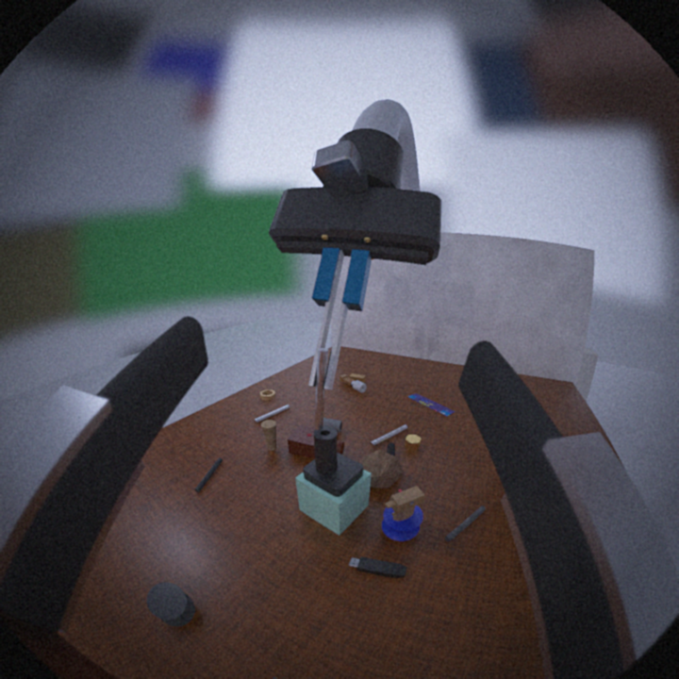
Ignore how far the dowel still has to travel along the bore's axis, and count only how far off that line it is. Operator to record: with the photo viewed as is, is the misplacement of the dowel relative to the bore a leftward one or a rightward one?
Leftward
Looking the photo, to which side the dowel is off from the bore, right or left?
Left
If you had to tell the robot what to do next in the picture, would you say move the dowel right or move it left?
I'd say move it right.
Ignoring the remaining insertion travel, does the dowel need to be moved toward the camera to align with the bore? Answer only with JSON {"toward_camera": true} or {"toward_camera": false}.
{"toward_camera": true}
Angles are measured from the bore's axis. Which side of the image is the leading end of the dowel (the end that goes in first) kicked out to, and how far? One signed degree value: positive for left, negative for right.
4°
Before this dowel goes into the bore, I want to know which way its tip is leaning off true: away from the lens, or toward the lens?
Away from the lens
